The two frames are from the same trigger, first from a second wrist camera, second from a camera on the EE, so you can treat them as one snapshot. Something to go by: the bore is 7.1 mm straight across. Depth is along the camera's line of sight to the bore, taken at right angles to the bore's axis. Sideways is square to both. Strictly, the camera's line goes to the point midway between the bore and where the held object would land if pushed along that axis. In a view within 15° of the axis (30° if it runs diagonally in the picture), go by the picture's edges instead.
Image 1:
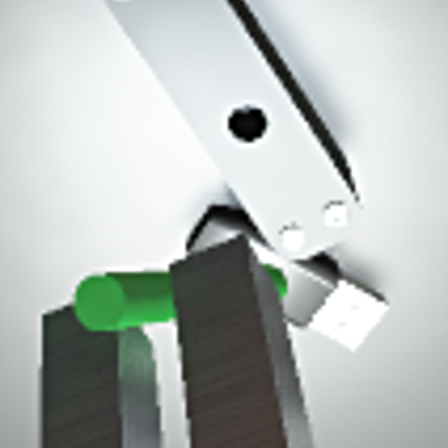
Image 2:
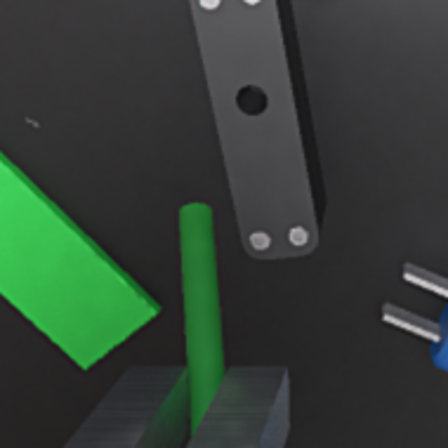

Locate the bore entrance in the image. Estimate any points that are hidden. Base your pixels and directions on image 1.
[247, 123]

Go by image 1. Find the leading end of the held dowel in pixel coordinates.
[267, 284]

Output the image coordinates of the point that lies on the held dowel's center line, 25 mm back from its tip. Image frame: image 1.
[196, 292]

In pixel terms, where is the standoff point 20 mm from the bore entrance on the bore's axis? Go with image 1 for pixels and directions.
[252, 166]

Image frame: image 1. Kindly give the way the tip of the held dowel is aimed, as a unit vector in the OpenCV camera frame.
[0.43, 0.09, 0.90]

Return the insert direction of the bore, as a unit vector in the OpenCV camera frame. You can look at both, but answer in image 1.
[0.06, -0.35, 0.94]

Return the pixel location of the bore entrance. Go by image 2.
[251, 100]

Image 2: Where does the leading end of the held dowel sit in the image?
[195, 213]

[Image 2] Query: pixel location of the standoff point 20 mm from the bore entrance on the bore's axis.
[237, 130]

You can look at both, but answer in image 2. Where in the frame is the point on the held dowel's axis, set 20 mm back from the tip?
[202, 315]

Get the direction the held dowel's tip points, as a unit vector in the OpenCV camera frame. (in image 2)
[-0.17, -0.83, 0.54]

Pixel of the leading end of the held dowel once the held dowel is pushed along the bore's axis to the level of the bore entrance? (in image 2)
[249, 101]

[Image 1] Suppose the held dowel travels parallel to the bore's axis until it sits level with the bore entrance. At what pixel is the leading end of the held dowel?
[250, 121]

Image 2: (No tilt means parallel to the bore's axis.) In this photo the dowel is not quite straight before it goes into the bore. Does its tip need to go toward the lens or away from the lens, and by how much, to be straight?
Away from the lens, 25°

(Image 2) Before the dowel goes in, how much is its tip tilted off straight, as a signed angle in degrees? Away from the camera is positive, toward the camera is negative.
-25°

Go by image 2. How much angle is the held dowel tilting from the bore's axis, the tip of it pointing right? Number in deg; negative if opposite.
-23

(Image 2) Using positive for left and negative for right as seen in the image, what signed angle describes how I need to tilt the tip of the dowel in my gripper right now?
-23°

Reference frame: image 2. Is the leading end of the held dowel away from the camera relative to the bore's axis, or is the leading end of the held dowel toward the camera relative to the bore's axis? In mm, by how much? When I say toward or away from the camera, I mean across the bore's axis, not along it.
Away, 1 mm
